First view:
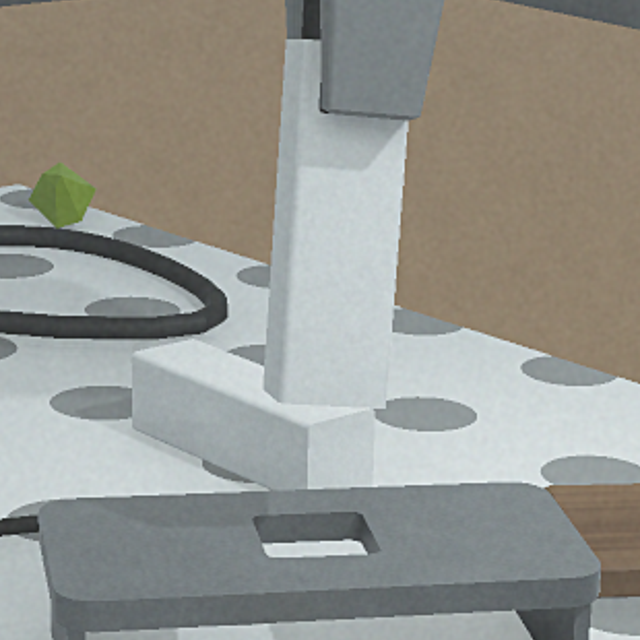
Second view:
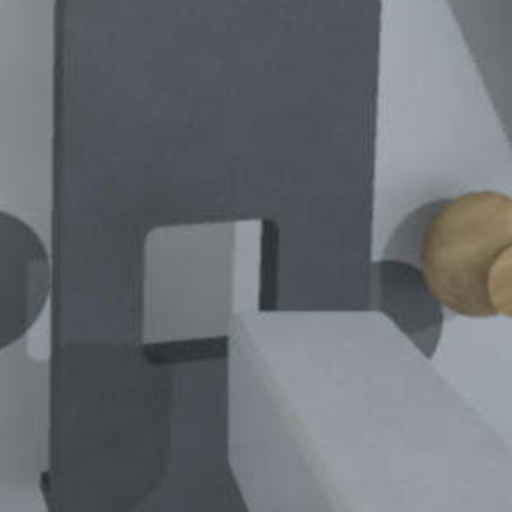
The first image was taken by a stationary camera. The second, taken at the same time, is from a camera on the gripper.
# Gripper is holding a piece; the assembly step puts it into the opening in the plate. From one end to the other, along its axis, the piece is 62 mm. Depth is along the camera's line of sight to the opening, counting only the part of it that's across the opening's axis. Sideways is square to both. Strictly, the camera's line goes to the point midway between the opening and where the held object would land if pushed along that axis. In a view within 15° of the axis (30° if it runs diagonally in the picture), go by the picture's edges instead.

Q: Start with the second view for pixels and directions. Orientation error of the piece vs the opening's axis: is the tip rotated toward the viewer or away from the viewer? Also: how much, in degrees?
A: 10° away
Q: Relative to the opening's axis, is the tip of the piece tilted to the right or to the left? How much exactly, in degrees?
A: 5° right
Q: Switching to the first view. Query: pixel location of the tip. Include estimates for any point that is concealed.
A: (323, 398)
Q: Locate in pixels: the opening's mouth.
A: (315, 534)
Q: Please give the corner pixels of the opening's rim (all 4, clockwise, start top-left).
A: (250, 515), (360, 511), (382, 553), (268, 558)
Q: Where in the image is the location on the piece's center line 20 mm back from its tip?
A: (331, 286)
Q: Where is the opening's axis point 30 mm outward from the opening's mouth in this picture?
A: (319, 378)
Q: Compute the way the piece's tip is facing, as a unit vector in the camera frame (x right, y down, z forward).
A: [-0.09, 0.98, 0.20]
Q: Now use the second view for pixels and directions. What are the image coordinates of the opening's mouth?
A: (211, 291)
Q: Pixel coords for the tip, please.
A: (309, 392)
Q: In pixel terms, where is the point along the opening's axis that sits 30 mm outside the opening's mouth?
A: (316, 416)
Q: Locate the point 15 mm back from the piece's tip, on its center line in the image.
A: (357, 467)
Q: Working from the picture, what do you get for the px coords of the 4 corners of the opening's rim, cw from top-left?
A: (145, 228), (279, 218), (275, 352), (142, 366)
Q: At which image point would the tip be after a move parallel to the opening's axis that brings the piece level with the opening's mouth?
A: (218, 286)
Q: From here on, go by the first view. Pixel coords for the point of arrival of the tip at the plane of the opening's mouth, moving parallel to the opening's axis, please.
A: (320, 536)
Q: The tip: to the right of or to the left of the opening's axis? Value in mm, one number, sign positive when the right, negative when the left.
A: +0.8
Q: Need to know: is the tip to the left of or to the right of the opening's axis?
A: Right
